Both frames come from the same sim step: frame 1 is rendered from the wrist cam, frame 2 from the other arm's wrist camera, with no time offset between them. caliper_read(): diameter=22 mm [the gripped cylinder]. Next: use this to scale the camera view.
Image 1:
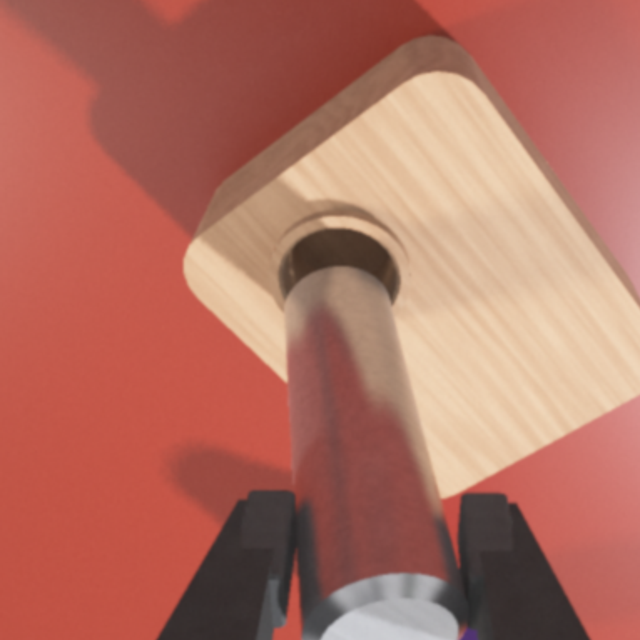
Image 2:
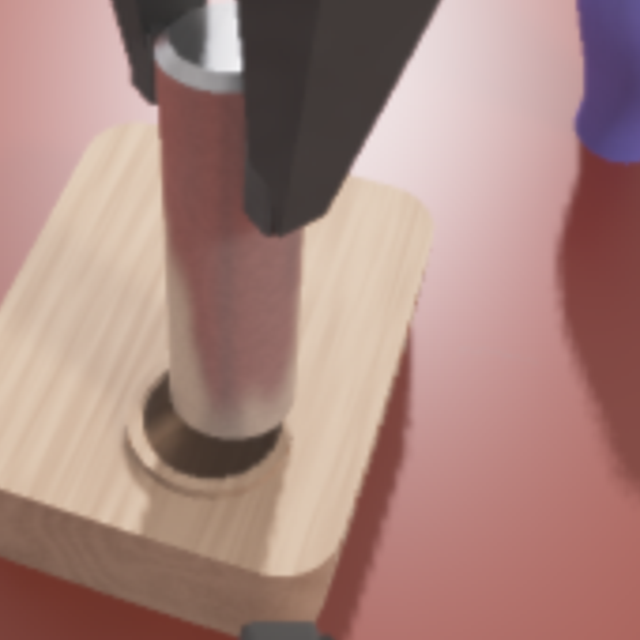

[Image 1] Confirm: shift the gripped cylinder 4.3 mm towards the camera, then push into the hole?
Not yet. Swing the gripped cylinder's rear end 8.7° left, pivoting on its leading end. Then make that move, and slide it straight in.
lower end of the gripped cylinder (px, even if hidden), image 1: (336, 306)
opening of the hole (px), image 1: (339, 280)
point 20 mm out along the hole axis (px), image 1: (333, 335)
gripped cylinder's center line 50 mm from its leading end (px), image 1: (365, 493)
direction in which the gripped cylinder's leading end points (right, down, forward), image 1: [-0.15, -0.52, 0.84]
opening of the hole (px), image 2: (210, 417)
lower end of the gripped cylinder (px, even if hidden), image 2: (233, 398)
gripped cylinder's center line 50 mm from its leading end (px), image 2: (234, 173)
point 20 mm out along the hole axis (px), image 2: (215, 352)
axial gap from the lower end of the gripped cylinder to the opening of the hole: 3.4 mm
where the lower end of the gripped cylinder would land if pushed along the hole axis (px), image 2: (232, 408)
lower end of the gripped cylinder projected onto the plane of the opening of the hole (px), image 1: (337, 297)
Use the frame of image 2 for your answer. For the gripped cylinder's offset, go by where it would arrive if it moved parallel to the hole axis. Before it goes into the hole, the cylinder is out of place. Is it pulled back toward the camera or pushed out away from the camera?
Pushed out
